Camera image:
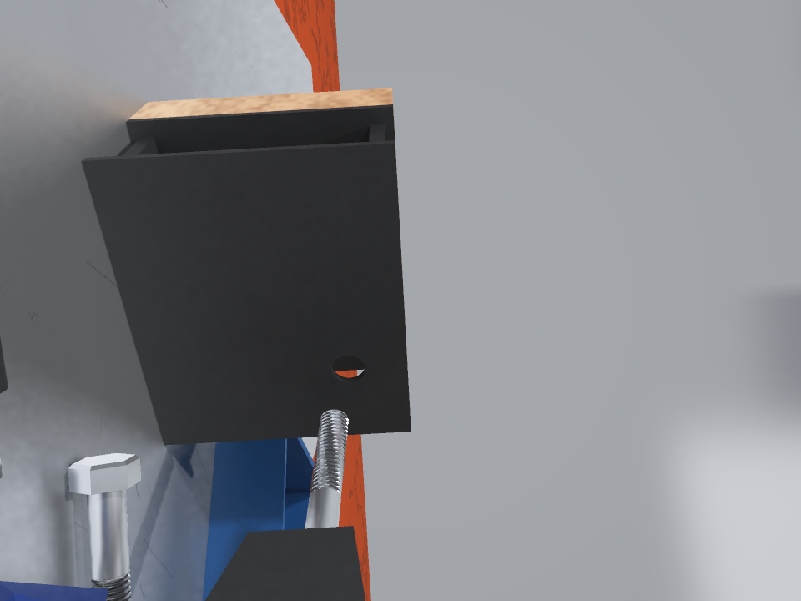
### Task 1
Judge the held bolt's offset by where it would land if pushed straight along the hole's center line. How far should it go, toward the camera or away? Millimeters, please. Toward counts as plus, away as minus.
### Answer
+9 mm
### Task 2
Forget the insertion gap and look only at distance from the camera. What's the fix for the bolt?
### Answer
Move it toward the camera.
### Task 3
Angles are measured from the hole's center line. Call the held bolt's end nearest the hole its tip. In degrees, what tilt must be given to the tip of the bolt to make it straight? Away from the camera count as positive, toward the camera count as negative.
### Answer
+5°
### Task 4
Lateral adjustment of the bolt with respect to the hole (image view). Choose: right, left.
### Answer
Right
